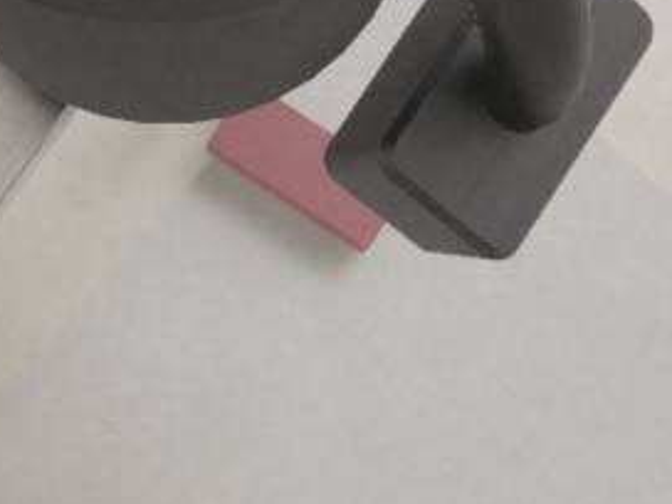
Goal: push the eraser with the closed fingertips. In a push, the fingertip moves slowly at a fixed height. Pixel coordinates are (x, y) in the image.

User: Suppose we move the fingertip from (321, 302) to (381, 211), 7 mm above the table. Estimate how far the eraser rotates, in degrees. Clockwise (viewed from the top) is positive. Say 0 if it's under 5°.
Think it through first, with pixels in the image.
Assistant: In the image, it goes mostly up.
The center of mass is at (306, 168).
The push's line passes right of the center of mass.
Pushing up, right of the center of mass, turns it counterclockwise.
Answer: -25
